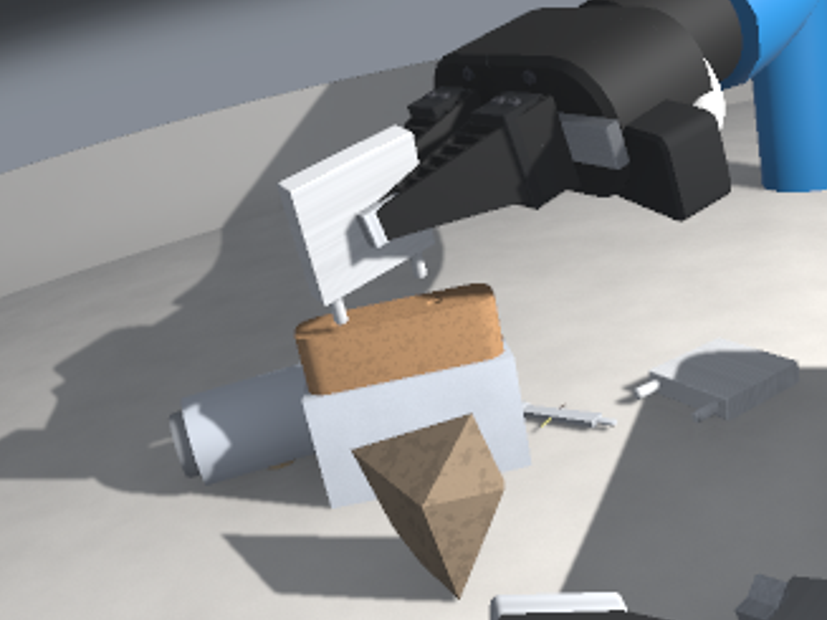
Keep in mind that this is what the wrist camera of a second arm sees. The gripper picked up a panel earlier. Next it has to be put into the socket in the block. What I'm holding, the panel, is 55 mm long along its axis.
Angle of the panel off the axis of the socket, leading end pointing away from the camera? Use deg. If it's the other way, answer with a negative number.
20
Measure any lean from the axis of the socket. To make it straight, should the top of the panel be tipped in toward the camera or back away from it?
It should be tipped 20 degrees back away from the camera.
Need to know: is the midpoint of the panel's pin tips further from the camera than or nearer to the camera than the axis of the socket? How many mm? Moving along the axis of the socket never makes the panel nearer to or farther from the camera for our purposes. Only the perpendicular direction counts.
Unclear from this view: probably between 5.0 mm nearer and 8.0 mm further. I'd look again from closer, or from another side.
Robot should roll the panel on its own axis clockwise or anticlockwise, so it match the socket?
clockwise
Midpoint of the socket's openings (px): (386, 312)
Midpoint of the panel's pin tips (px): (381, 298)
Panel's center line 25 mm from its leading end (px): (366, 237)
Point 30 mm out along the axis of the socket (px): (368, 228)
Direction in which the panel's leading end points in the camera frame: [0.17, 0.72, 0.67]
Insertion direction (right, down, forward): [0.19, 0.91, 0.37]
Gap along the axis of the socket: 5.9 mm
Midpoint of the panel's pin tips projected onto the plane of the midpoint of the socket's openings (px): (385, 314)
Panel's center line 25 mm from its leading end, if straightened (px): (366, 227)
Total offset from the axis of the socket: 2.4 mm
